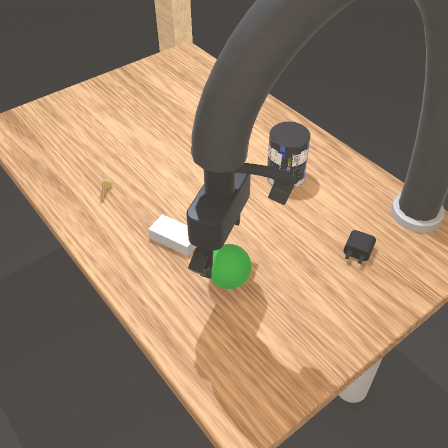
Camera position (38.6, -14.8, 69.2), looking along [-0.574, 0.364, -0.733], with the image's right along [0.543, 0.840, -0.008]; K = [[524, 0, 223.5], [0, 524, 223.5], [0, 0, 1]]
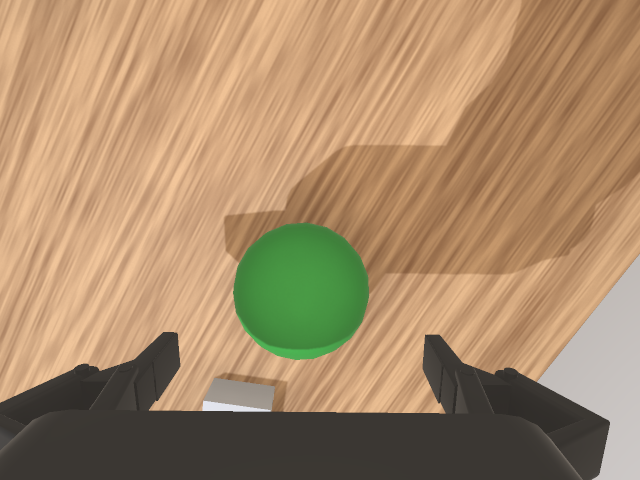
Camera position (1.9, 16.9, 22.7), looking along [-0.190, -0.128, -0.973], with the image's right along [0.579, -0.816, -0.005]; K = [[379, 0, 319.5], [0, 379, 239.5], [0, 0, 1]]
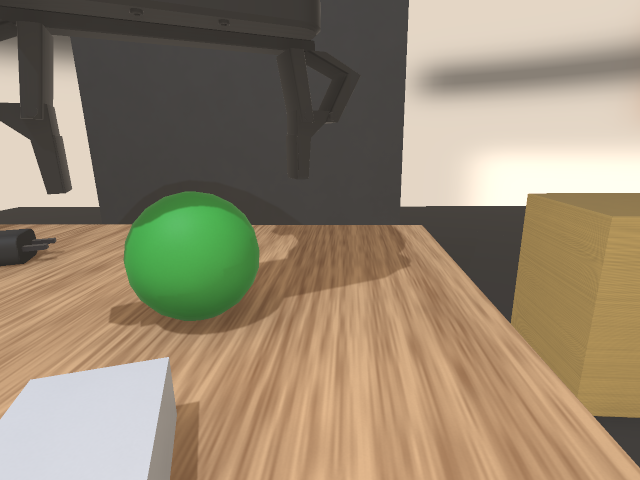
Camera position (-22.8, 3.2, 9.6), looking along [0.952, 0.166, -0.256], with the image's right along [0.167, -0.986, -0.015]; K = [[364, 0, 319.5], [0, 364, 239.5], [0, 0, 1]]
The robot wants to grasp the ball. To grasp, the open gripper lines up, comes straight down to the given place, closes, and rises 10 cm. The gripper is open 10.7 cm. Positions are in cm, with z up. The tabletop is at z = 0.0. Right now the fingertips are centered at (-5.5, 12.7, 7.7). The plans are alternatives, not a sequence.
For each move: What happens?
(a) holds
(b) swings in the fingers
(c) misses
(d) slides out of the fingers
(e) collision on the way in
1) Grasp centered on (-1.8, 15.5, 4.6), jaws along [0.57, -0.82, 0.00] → d
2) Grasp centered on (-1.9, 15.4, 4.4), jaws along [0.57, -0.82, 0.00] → d
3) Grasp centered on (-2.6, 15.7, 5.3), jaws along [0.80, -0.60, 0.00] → d
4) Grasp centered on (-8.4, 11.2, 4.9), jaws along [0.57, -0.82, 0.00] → c
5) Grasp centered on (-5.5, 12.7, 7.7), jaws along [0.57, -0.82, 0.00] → c
